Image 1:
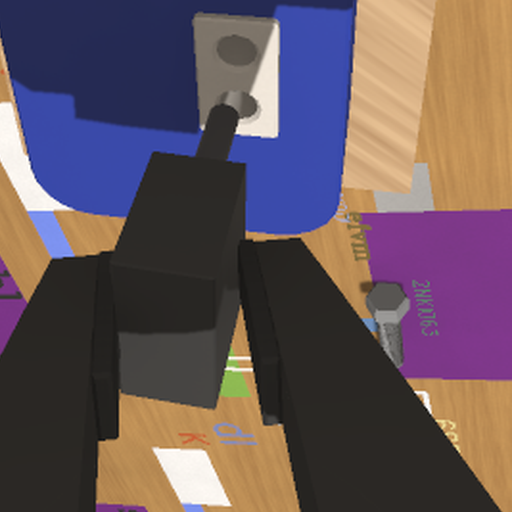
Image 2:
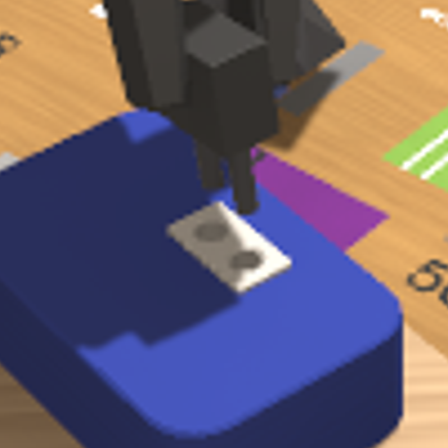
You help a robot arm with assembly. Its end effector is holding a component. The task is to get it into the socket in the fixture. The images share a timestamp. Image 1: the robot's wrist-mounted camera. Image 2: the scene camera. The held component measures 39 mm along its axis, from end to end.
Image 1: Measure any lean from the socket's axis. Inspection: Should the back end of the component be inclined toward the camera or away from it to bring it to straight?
The back end should be inclined 7° away from the camera.

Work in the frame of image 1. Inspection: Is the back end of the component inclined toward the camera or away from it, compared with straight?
The back end is inclined 7° toward the camera.

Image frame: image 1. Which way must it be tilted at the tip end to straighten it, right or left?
left

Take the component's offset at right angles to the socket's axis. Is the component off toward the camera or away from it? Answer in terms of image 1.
away

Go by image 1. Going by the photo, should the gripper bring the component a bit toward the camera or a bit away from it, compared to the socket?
A bit toward the camera, 2 mm.

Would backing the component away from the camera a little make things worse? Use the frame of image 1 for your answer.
Yes
